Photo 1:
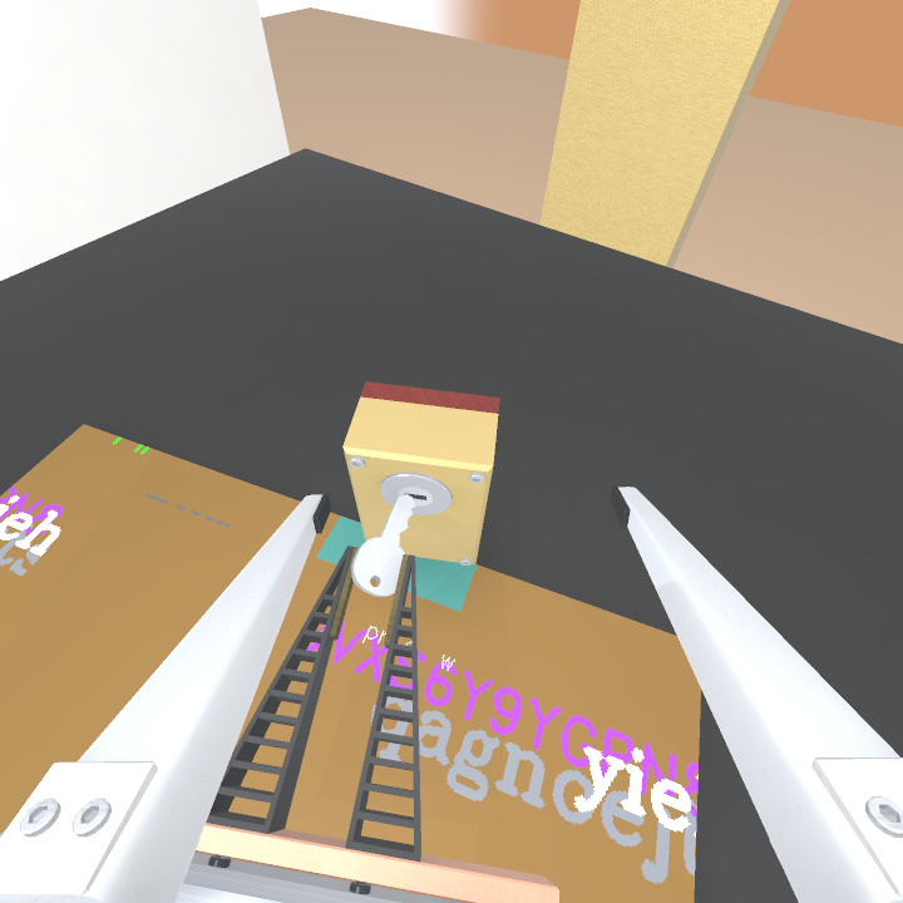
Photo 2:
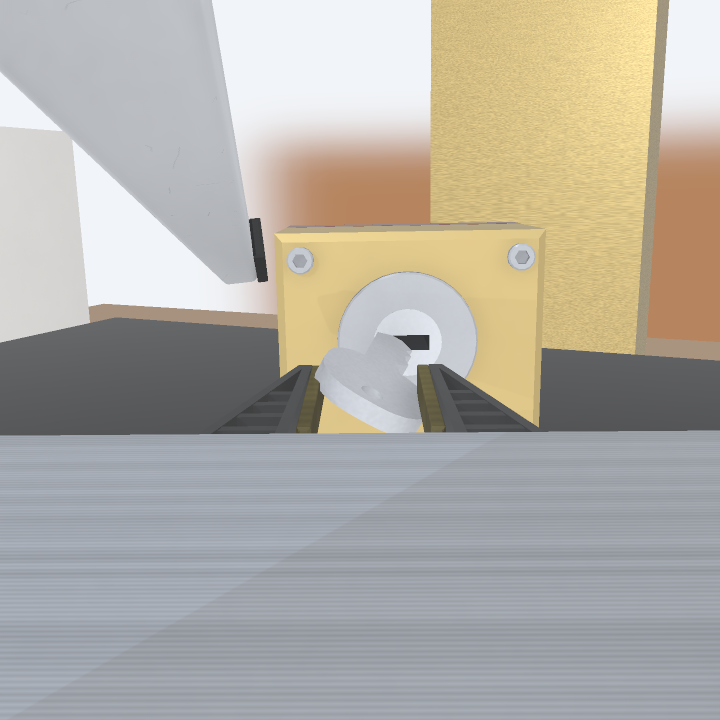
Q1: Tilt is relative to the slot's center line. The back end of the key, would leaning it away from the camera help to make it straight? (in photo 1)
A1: No

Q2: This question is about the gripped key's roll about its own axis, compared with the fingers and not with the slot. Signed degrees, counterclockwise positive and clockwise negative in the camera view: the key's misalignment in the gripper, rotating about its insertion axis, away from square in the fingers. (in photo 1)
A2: -28°

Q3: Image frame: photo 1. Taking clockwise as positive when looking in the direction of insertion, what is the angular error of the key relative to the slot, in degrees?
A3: 29°

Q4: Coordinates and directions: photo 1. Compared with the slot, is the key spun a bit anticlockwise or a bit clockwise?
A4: clockwise

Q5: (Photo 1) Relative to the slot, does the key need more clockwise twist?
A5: No.

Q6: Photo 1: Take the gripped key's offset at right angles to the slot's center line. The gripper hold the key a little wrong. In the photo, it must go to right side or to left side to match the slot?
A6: Right side

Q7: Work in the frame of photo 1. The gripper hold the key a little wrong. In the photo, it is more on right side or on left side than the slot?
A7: Left side

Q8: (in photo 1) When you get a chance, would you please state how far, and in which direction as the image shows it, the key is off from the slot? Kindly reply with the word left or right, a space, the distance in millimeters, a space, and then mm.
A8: left 3 mm

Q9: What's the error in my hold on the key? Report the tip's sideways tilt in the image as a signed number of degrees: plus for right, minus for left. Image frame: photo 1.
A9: 9°

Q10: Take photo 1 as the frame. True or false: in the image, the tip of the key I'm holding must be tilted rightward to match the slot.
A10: False

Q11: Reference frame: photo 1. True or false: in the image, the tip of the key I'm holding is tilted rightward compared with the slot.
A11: True
